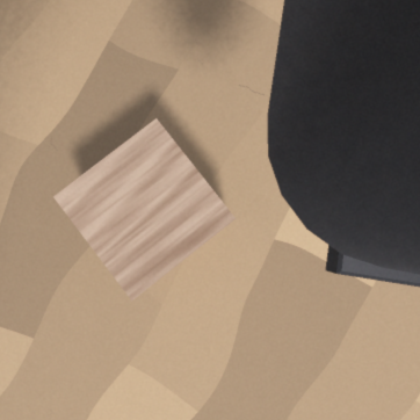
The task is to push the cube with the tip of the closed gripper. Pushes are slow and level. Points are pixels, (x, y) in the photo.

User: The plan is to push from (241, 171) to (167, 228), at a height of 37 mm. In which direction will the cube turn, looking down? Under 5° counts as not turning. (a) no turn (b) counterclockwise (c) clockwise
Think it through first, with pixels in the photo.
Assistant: In the photo, it goes mostly left.
The center of mass is at (152, 211).
The push's line passes below the center of mass.
Pushing left, below the center of mass, turns it clockwise.
Answer: c
